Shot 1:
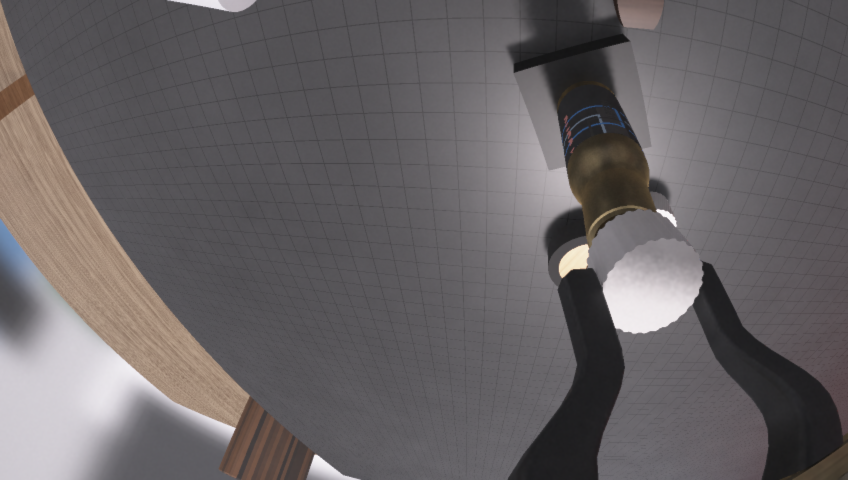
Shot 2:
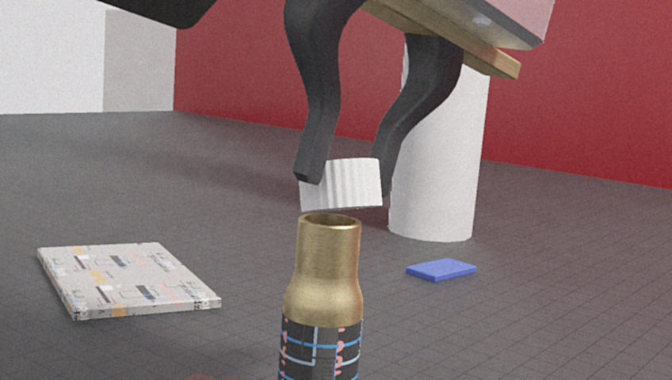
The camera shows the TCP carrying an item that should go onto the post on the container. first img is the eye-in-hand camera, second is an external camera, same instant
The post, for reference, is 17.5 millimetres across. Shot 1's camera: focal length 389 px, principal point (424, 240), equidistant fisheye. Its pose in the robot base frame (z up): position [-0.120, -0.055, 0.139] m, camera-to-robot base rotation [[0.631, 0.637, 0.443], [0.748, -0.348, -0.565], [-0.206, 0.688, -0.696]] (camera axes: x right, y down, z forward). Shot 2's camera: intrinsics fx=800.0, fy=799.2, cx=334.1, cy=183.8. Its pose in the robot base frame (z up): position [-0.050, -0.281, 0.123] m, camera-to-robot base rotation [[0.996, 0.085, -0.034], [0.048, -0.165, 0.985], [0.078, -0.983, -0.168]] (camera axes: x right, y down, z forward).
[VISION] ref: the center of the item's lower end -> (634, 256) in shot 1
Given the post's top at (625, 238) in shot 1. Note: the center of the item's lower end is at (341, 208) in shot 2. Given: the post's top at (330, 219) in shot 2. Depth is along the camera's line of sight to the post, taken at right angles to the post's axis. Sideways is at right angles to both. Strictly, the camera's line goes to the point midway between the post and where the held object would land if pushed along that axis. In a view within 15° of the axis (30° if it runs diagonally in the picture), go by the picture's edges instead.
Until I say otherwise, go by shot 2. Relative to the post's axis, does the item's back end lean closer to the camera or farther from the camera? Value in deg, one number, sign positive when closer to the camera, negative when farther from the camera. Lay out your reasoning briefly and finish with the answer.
Leading end at (341, 208)
10 mm back along its center line: (338, 172)
If it were straight, that would be at (344, 172)
The difference has a component of 1.3 px farther from the camera
At about 0.56 px/mm, that's 1.3 / 0.56 = 2.3 mm
Its back end leans asin(2.3 / 10) = 13° that way, so its leading end points closer to the camera
Final answer: -13
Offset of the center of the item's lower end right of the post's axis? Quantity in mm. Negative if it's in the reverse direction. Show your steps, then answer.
Leading end at (341, 208), post at (330, 219)
Gap along the axis ≈ 3.3 mm
Pushed straight on, it lands at (340, 220)
Its miss has a component of 10.7 px right
Scale that way ≈ 3.62 px/mm
Offset = 10.7 / 3.62 = 3.0 mm
Final answer: +3.0
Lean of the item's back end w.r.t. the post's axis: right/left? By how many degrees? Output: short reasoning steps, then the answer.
Leading end at (341, 208)
10 mm back along its center line: (338, 172)
If it were straight, that would be at (344, 172)
The difference has a component of 5.9 px left
At about 3.64 px/mm, that's 5.9 / 3.64 = 1.6 mm
Its back end leans asin(1.6 / 10) = 9° that way, so its leading end points right
Final answer: Left, 9°
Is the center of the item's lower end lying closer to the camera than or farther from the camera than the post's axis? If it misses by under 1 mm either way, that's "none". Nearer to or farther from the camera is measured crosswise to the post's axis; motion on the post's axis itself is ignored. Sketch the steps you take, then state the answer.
Shot 2: leading end at (341, 208), post at (330, 219)
Shot 1: leading end at (634, 256), post at (625, 238)
Let g be the gap along the axis, d the offset away from shot 2's camera, and s the offset to the right in shot 2
s ≈ 3.0 mm
In shot 2 it looks 3.3 mm out along the axis: 0.98 g + 0.21 d = 3.3
In shot 1 it looks 1.1 mm across the axis (right is positive): 0.98 d + 0.2 s = 1.1
Solving: g = 3.3 mm, d = 0.5 mm
Final answer: none
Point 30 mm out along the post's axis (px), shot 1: (647, 359)
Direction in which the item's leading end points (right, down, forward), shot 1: [0.14, -0.47, 0.87]
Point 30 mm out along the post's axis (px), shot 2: (338, 111)
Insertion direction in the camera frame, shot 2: [-0.08, 0.98, 0.17]
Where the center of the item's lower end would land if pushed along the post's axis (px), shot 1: (631, 245)
